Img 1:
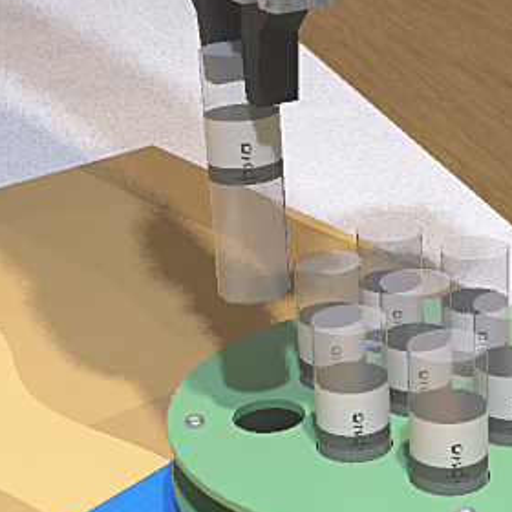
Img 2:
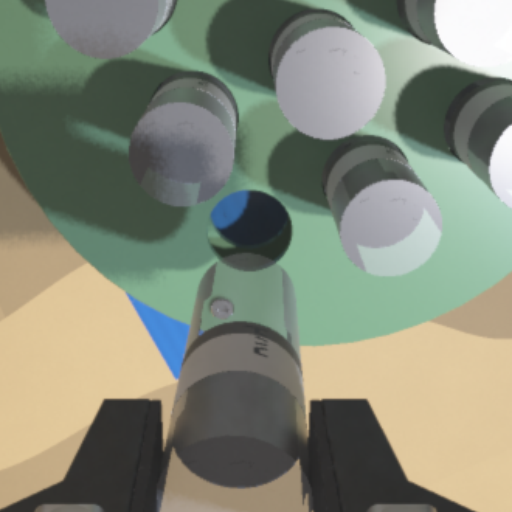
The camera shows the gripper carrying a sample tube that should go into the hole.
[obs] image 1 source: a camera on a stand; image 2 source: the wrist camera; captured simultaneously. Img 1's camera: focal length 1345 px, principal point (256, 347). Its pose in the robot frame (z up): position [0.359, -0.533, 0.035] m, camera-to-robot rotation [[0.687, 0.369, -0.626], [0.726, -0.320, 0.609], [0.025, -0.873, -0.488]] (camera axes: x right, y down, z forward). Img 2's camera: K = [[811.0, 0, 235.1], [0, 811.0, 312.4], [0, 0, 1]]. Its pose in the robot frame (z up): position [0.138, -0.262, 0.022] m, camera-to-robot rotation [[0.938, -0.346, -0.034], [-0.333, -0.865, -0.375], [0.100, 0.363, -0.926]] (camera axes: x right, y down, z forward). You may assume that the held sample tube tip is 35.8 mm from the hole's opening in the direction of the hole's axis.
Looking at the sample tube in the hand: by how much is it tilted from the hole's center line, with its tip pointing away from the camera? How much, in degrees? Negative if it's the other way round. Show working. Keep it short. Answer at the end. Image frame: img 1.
Tip at (254, 292)
50 mm back along its center line: (240, 101)
If it were straight, that would be at (240, 102)
The difference has a component of 1.3 px away from the camera
At about 1.02 px/mm, that's 1.3 / 1.02 = 1.3 mm
Its back end leans asin(1.3 / 50) = 1° that way, so its tip points towards the camera
=> -1
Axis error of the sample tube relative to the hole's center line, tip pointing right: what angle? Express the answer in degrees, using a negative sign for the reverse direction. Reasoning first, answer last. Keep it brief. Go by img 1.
Tip at (254, 292)
50 mm back along its center line: (240, 101)
If it were straight, that would be at (240, 102)
The difference has a component of 0.8 px right
At about 4.11 px/mm, that's 0.8 / 4.11 = 0.2 mm
Its back end leans asin(0.2 / 50) = 0° that way
=> 0
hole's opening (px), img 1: (268, 415)
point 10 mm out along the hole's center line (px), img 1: (266, 382)
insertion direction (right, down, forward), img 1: [0.07, 0.91, 0.41]
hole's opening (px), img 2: (249, 231)
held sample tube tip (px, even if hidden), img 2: (246, 297)
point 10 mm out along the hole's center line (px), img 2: (249, 246)
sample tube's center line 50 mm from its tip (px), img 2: (237, 442)
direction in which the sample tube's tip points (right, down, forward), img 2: [0.04, -0.40, 0.91]
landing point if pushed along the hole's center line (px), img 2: (246, 235)
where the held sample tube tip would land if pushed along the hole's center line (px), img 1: (264, 415)
